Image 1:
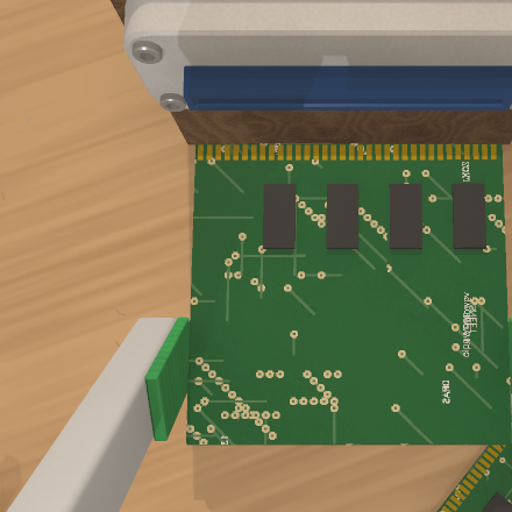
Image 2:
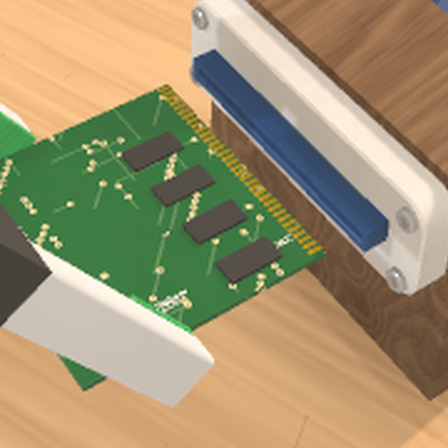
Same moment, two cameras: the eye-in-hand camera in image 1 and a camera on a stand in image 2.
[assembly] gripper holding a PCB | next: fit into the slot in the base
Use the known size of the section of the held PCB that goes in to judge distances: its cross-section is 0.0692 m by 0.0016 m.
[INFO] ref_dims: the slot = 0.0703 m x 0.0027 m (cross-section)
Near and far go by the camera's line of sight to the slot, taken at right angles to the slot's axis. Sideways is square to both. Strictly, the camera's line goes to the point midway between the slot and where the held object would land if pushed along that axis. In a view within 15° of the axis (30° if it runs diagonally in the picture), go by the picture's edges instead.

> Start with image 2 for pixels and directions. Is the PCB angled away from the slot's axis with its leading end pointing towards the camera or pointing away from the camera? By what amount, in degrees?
0°
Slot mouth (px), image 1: [349, 102]
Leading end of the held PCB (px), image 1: [348, 144]
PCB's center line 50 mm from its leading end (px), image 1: [349, 363]
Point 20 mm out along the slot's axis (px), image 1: [349, 186]
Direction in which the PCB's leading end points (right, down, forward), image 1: [0.00, -0.99, 0.14]
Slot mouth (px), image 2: [273, 149]
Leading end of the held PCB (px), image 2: [242, 164]
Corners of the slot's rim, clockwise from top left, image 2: [198, 68], [360, 233], [359, 240], [198, 75]
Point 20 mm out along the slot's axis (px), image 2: [210, 180]
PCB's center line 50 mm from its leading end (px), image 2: [72, 249]
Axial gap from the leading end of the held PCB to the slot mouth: 10 mm
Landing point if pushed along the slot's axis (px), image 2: [273, 148]
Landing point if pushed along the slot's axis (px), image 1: [348, 102]
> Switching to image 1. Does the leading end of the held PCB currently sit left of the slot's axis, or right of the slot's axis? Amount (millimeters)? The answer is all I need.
0 mm
